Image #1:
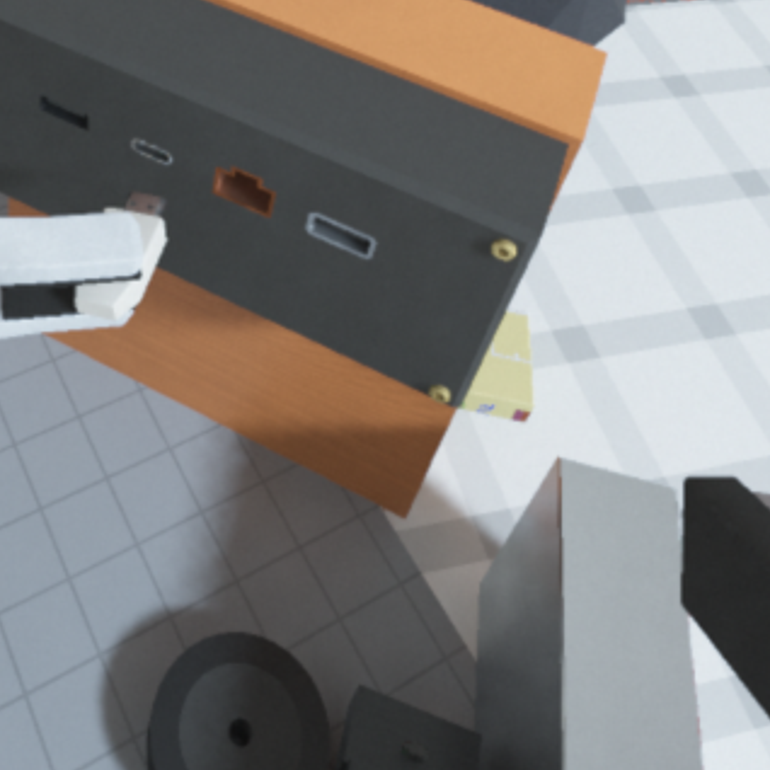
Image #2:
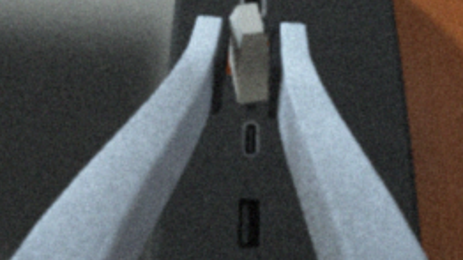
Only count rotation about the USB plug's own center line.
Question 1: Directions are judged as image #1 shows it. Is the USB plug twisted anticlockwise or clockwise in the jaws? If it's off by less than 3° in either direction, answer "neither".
Anticlockwise
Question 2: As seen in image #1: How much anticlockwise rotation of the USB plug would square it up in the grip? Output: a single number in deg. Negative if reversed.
-14
